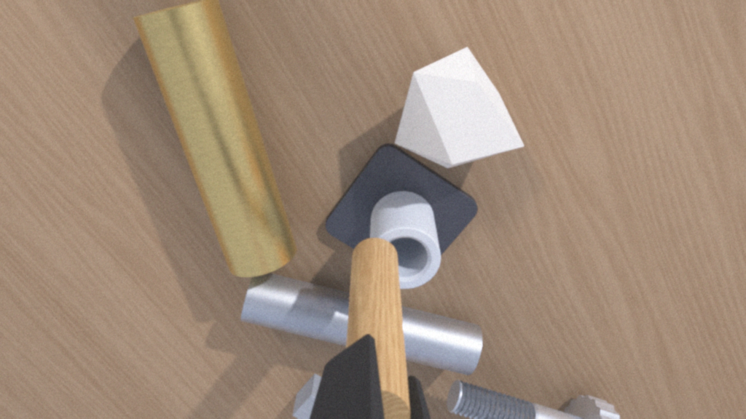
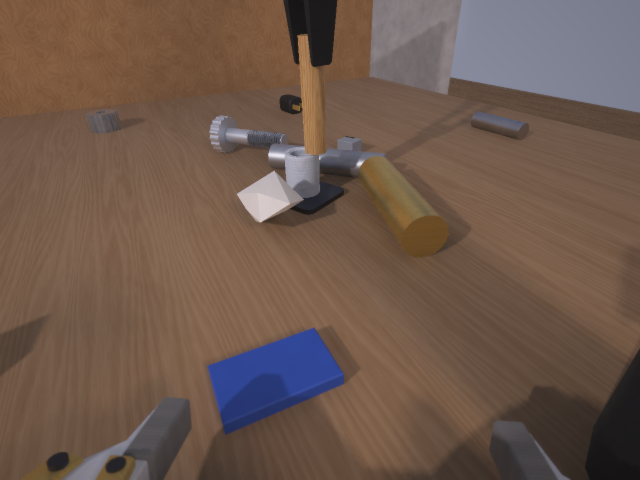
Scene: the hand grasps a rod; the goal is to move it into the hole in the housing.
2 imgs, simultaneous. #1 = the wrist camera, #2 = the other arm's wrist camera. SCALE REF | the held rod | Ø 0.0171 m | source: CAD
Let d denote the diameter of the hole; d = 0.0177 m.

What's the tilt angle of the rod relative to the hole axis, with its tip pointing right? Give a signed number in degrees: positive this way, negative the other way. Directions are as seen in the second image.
+1
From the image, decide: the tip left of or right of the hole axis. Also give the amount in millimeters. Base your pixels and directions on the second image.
11.2 mm right
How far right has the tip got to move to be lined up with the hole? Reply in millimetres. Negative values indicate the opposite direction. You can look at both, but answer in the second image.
-11.2
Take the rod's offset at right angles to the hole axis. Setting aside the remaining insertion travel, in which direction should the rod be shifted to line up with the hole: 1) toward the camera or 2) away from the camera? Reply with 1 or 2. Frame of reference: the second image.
2
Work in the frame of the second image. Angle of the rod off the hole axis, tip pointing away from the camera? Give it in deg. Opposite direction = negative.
+1
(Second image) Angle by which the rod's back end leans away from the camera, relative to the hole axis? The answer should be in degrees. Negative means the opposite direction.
-1
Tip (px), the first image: (374, 257)
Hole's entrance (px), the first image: (404, 259)
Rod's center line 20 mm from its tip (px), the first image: (375, 286)
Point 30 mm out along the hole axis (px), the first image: (407, 305)
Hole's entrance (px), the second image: (301, 152)
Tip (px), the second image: (316, 151)
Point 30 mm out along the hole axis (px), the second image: (299, 112)
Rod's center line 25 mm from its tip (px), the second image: (314, 118)
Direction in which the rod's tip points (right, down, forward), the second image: [0.04, 0.84, 0.55]
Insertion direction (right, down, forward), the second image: [0.02, 0.85, 0.53]
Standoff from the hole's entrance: 1.2 mm
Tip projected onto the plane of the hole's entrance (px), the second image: (316, 152)
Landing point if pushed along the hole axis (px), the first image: (374, 256)
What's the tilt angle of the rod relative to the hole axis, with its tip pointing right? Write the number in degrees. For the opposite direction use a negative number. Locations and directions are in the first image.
-1
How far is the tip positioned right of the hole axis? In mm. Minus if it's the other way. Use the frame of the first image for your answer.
-11.4
